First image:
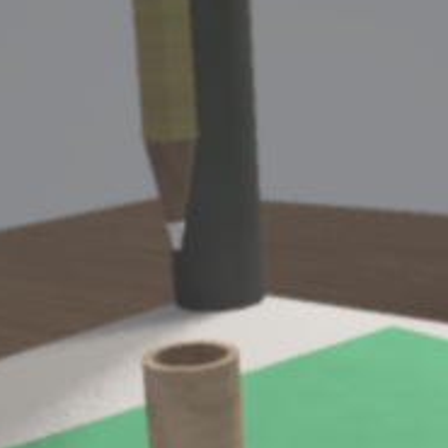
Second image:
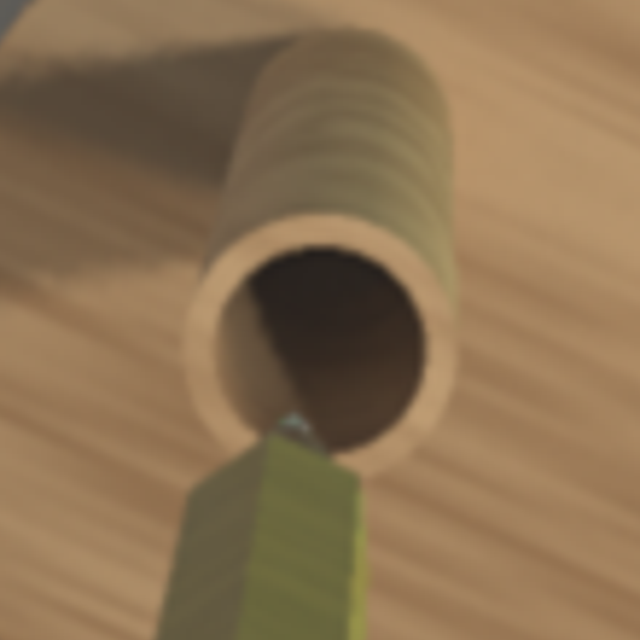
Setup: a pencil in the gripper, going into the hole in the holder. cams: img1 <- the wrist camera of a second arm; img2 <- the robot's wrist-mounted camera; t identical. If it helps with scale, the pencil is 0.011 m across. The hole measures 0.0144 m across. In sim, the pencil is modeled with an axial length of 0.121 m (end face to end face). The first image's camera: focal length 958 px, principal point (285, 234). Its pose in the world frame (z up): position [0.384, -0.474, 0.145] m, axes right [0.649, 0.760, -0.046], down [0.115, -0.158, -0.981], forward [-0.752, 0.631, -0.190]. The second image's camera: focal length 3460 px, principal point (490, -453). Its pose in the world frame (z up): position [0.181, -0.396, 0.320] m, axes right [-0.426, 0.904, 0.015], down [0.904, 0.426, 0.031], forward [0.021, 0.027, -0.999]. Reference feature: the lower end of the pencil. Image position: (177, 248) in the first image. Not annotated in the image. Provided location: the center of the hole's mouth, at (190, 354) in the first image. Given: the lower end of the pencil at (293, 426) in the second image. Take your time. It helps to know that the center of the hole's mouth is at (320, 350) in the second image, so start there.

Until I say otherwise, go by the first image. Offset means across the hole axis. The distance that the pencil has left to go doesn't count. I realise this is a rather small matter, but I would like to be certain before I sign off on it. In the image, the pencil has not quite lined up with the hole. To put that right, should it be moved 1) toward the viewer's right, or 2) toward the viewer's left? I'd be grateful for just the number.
1
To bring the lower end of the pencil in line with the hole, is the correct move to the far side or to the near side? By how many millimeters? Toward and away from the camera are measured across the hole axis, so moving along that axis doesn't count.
Far side, 0.4 mm
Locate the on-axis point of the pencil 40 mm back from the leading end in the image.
(161, 26)
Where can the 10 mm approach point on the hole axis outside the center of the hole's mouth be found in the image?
(187, 303)
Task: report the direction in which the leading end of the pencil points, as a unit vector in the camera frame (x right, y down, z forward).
[0.05, 0.98, 0.19]
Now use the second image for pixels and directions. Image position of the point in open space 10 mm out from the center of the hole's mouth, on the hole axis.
(315, 391)
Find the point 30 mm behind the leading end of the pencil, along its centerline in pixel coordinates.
(270, 587)
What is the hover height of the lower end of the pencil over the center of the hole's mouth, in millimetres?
20.6 mm
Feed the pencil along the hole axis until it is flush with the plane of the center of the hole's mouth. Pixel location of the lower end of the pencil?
(306, 339)
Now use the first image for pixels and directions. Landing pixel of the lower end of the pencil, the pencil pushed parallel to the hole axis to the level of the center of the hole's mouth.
(184, 355)
